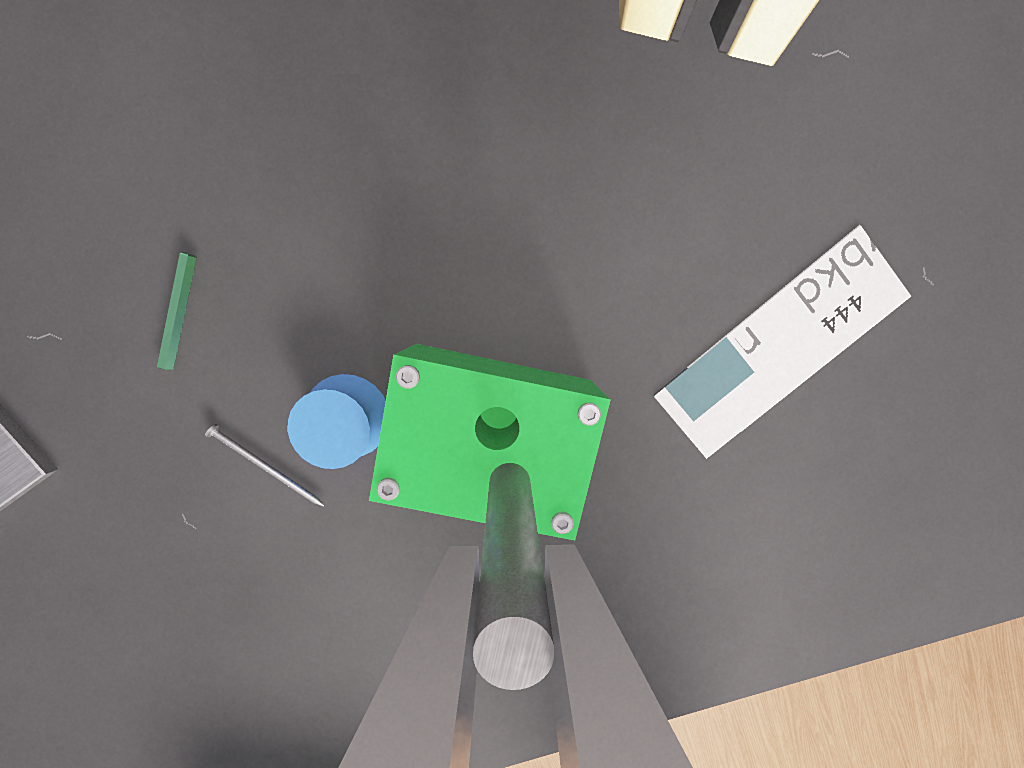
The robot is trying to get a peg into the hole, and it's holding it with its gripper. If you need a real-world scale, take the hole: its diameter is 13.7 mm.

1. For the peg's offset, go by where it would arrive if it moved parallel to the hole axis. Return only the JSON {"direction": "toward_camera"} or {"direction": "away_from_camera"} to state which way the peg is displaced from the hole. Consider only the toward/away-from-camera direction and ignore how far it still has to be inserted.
{"direction": "away_from_camera"}

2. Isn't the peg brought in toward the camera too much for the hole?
No

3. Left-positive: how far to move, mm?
4.4 mm

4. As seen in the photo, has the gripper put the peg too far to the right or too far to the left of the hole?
It has put it too far to the right.
